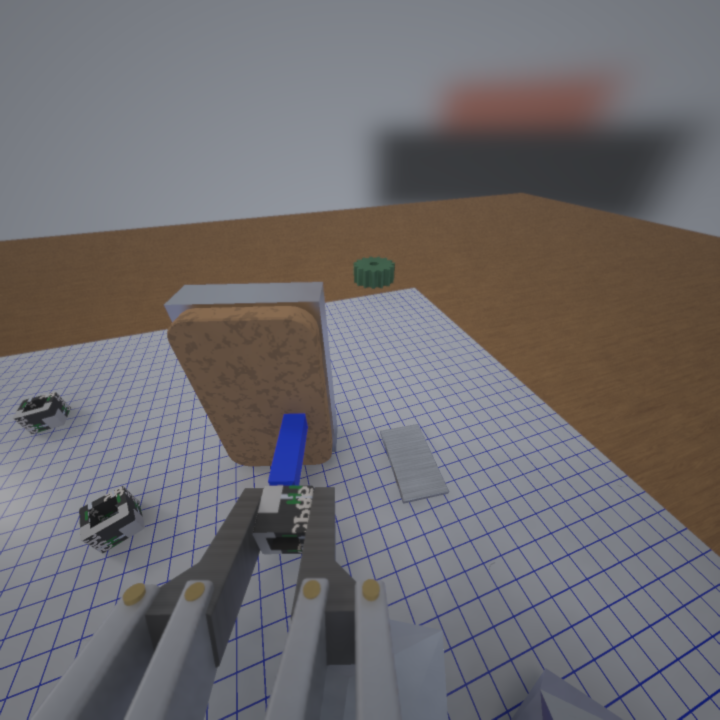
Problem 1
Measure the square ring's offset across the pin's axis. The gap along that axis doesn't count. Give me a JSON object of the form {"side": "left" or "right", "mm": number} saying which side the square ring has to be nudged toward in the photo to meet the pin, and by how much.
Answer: {"side": "left", "mm": 4.2}

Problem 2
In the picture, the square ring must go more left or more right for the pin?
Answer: More left

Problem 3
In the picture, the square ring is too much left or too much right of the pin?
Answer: Too much right

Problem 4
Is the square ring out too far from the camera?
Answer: No

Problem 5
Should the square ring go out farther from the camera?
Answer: Yes

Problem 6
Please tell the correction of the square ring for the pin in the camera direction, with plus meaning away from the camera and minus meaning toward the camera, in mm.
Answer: +1.4 mm
